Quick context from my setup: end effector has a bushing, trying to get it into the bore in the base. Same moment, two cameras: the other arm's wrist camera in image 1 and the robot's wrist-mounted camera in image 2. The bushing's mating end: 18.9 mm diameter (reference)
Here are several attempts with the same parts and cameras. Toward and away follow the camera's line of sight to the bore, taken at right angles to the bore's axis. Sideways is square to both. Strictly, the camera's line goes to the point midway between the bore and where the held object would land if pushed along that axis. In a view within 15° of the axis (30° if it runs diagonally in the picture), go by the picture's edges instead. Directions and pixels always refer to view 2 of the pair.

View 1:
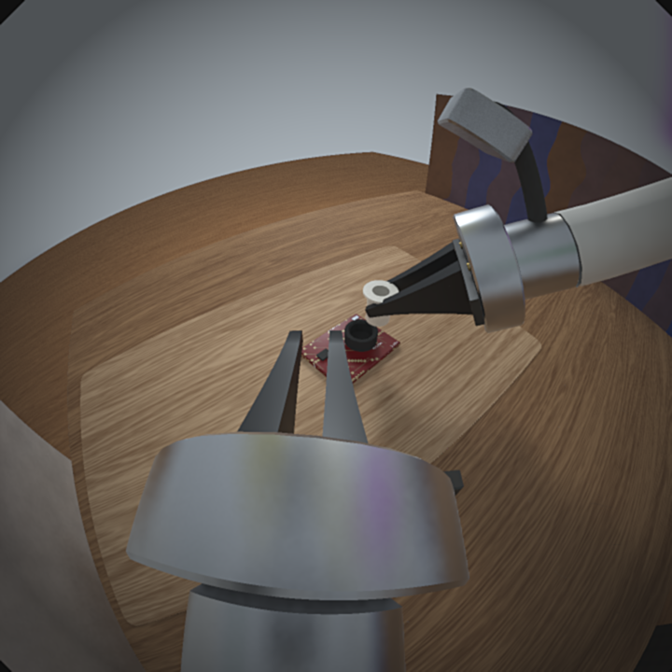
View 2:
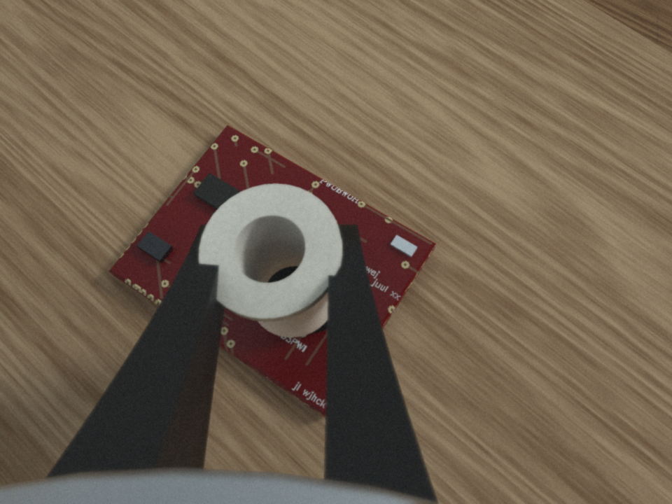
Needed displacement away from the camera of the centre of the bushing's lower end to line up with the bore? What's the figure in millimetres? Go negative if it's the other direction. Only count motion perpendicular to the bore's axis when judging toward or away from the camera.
11.3

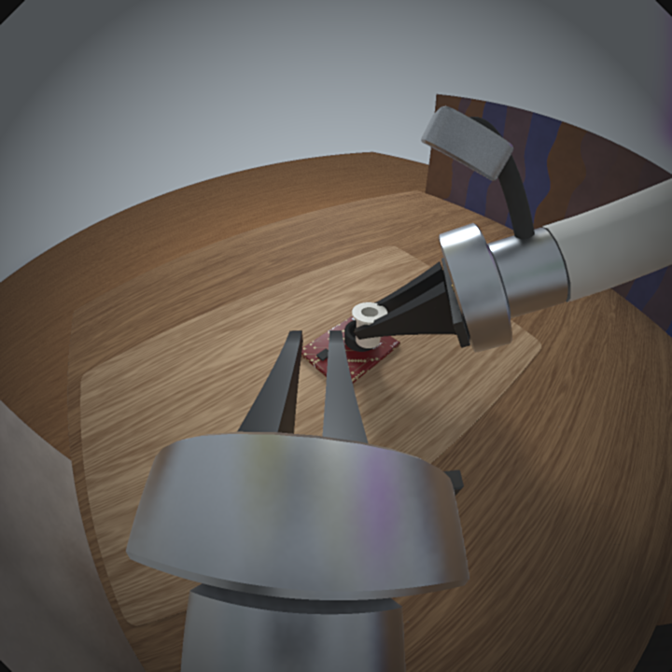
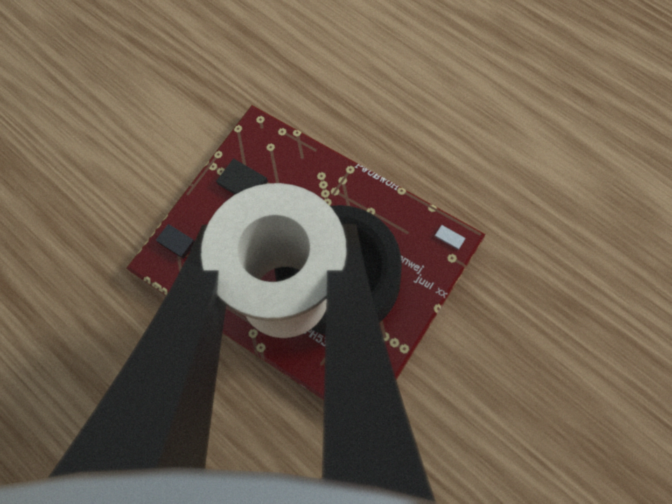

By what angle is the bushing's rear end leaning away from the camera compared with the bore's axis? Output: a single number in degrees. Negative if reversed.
1

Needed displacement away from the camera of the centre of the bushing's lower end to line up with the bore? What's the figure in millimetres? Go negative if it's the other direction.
2.8
